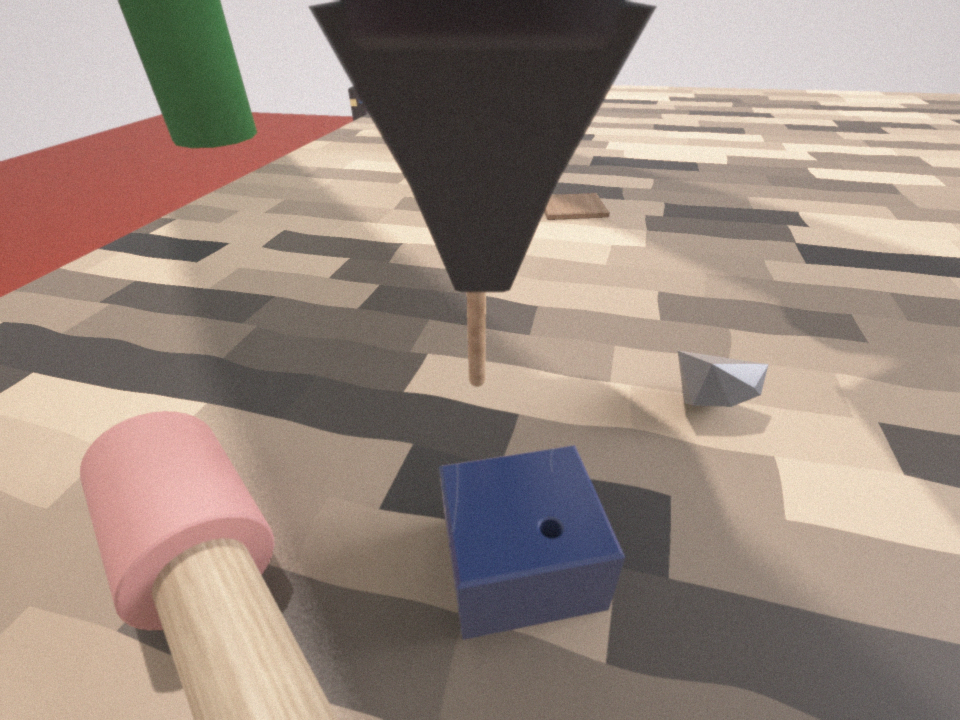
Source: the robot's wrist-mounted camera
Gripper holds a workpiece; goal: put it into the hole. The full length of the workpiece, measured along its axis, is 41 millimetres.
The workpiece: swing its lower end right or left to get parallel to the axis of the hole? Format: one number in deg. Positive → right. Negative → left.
1

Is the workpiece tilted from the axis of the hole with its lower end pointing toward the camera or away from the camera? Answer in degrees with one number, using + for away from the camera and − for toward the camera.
0

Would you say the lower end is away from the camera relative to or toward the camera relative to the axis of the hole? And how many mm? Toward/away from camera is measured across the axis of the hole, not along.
Away, 35 mm

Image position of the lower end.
(477, 384)

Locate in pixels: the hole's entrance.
(550, 527)

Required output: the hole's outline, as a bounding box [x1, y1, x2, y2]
[539, 517, 561, 537]

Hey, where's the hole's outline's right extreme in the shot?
(561, 528)

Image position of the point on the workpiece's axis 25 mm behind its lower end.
(476, 296)

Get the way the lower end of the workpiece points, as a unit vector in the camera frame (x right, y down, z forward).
[0.00, 0.78, 0.63]

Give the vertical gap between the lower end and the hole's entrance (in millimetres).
6 mm

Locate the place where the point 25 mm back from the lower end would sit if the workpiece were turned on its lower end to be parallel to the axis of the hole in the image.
(473, 296)

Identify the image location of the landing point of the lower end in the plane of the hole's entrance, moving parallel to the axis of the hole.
(477, 402)
